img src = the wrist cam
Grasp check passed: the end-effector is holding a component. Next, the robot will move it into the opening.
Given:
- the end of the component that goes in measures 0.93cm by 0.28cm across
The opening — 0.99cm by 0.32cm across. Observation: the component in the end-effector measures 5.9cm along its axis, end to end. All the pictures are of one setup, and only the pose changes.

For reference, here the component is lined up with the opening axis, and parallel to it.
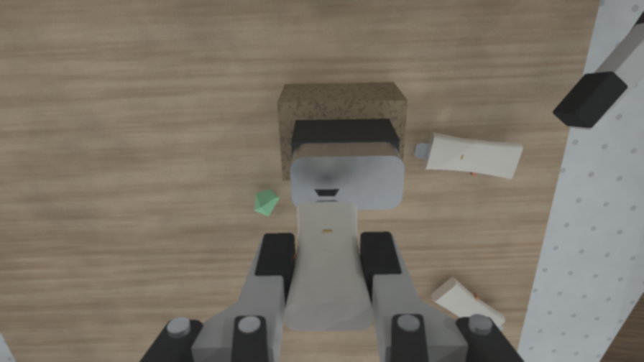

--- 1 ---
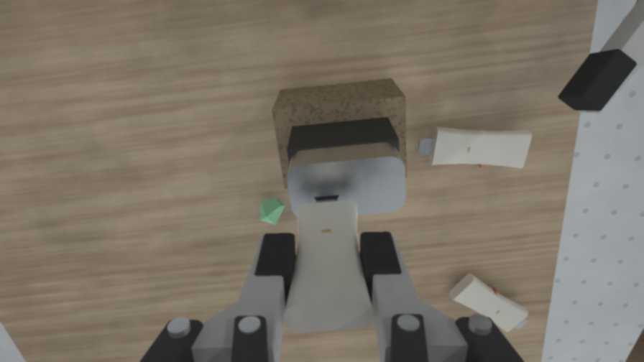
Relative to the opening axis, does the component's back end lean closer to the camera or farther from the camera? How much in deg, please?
0°
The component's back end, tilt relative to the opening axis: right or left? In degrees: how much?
0°
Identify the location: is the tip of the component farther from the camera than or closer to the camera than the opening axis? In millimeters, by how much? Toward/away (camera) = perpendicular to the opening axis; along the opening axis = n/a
0 mm
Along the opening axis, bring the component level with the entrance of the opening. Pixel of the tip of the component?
[326, 199]

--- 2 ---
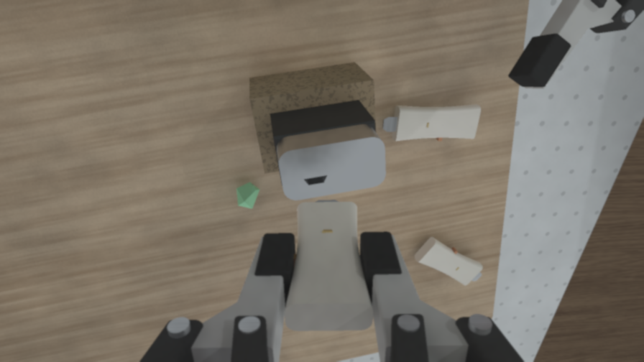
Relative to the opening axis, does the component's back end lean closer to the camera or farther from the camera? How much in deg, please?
closer, 5°
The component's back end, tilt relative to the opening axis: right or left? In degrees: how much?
left, 8°
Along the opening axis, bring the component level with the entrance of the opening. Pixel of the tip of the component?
[319, 179]

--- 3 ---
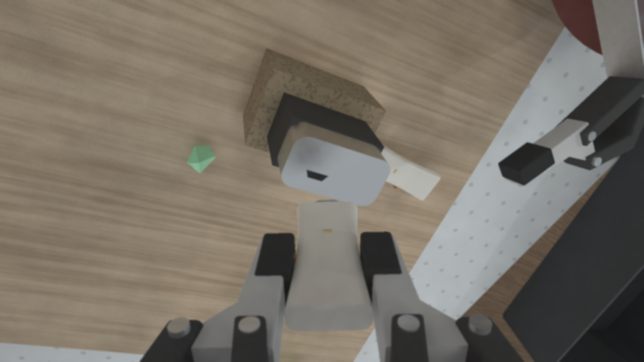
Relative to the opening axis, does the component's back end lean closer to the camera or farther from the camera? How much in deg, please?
closer, 9°
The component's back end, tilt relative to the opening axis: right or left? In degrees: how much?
left, 9°
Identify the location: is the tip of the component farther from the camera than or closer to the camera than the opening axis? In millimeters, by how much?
farther, 3 mm
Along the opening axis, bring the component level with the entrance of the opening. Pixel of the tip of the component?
[319, 180]
